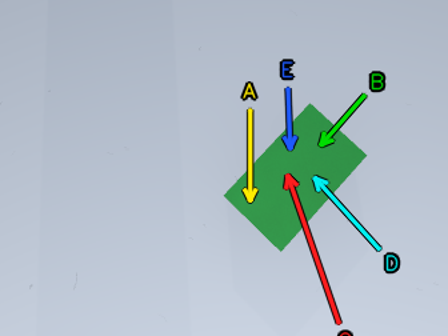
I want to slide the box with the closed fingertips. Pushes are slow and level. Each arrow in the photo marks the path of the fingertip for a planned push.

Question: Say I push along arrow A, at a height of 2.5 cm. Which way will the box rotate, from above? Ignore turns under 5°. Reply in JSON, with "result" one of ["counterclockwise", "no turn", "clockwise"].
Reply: {"result": "counterclockwise"}
